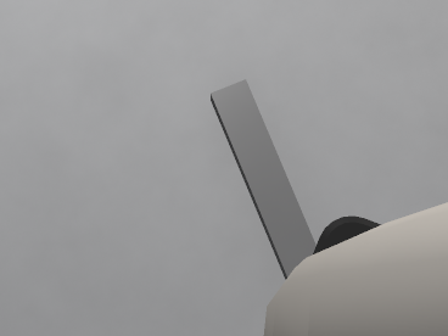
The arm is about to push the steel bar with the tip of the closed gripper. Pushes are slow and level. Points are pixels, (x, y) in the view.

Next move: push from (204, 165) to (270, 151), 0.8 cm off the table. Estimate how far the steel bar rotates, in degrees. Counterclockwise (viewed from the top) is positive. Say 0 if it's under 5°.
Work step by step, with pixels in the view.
In the view, it goes mostly right.
The center of mass is at (266, 182).
The push's line passes above the center of mass.
Pushing right, above the center of mass, turns it clockwise.
Answer: -23
